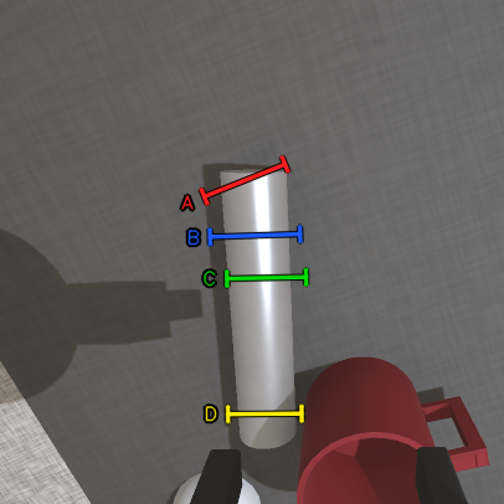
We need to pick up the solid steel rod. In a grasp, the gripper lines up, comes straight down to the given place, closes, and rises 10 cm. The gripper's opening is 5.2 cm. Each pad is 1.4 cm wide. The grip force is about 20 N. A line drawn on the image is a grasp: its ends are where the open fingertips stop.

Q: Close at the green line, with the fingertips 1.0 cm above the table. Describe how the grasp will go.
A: It swings in the fingers, since they grip too far from its center of mass.
